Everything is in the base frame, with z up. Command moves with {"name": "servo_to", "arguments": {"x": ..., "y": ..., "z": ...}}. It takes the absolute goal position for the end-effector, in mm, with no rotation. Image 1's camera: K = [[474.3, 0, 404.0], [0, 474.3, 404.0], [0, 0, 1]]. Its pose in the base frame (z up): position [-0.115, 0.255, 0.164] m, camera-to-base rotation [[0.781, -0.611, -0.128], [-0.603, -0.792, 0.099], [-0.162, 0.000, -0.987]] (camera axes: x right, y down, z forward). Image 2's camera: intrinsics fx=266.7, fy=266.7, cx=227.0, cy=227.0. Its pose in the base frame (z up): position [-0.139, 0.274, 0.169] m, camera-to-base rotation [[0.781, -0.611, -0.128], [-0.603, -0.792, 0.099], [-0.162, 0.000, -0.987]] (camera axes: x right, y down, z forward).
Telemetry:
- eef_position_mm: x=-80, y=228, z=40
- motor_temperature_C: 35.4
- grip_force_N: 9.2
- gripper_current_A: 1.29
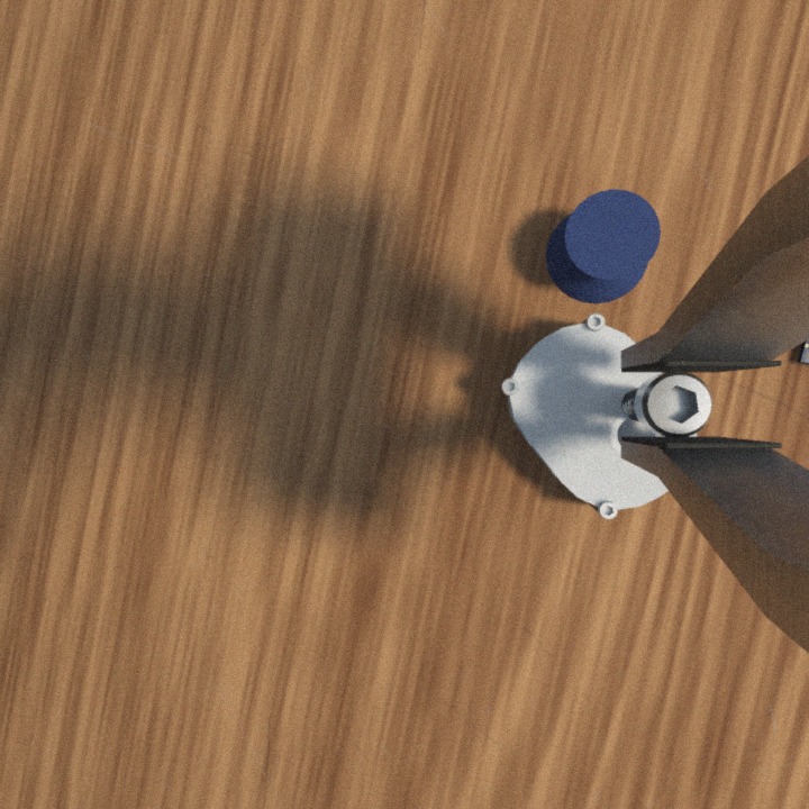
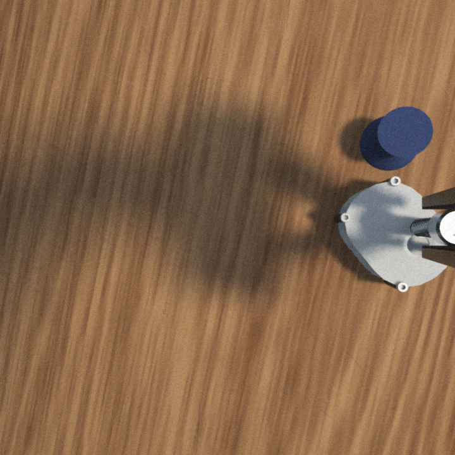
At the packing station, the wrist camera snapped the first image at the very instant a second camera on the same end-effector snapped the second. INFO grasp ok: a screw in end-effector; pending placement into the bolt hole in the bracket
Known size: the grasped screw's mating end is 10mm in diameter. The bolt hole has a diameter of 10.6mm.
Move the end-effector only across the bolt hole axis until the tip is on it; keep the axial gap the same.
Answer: {"name": "servo_to", "arguments": {"x": -86, "y": 221, "z": 40}}
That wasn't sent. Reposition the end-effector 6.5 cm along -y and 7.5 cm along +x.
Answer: {"name": "servo_to", "arguments": {"x": -5, "y": 163, "z": 40}}
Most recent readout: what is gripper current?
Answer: 1.29 A
